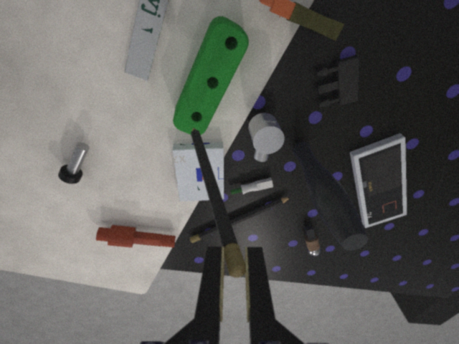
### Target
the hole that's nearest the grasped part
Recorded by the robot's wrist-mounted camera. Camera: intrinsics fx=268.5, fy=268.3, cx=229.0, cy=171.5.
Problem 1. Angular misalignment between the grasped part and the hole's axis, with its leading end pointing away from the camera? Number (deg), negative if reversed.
1
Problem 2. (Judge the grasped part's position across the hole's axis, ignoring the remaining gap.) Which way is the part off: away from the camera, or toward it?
away
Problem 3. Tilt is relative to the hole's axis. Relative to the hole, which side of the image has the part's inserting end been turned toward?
Left
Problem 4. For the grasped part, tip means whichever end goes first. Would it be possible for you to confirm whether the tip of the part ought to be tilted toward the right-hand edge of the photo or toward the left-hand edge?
It ought to be tilted toward the right-hand edge.
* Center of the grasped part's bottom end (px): (193,128)
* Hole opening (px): (196,117)
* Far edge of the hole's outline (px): (196,121)
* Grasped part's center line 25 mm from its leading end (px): (198,143)
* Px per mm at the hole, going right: 1.3
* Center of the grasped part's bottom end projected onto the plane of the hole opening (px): (193,123)
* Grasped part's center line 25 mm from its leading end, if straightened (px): (192,144)
